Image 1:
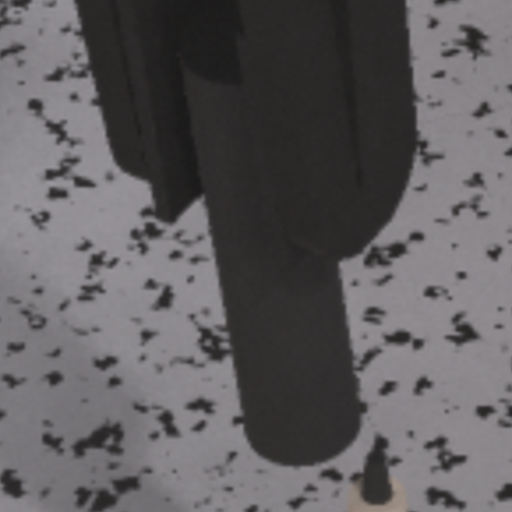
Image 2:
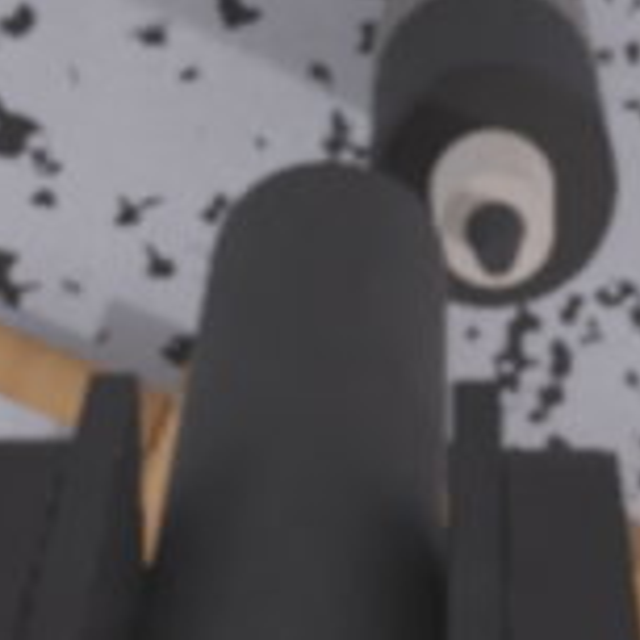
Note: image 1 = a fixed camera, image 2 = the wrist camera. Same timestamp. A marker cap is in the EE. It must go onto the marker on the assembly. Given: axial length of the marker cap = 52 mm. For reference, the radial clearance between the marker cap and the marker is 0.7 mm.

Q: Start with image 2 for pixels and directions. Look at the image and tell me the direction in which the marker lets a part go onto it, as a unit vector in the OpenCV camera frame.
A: [0.01, -0.43, 0.90]
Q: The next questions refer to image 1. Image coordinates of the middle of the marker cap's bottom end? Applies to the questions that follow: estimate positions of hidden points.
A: (303, 425)
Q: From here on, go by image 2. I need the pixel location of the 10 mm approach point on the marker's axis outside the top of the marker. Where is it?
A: (501, 323)
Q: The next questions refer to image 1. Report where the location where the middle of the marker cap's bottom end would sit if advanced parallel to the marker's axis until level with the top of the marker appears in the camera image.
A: (304, 430)
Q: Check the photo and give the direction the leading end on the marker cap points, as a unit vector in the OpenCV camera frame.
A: [0.08, 0.74, 0.67]
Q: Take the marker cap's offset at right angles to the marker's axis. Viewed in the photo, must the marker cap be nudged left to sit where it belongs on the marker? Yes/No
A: No
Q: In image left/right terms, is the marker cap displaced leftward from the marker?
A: Yes
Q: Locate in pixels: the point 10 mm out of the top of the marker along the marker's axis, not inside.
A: (371, 381)
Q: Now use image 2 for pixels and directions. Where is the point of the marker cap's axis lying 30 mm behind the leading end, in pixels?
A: (298, 568)
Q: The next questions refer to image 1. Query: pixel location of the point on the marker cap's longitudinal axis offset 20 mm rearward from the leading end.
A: (280, 284)
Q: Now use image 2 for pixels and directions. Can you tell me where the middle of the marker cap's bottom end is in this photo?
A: (329, 270)
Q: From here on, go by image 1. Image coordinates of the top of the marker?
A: (375, 457)
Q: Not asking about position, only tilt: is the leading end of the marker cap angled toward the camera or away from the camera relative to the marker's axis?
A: Away
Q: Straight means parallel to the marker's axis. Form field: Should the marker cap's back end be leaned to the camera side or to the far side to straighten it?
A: The back end should be leaned 5° to the far side.
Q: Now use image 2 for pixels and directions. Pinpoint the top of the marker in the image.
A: (497, 259)
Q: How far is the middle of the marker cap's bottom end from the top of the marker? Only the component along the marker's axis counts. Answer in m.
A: 0.001 m
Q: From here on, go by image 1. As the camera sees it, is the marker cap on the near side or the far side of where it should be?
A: the far side
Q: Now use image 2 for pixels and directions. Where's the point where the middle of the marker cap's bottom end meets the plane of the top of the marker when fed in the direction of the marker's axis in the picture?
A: (329, 266)
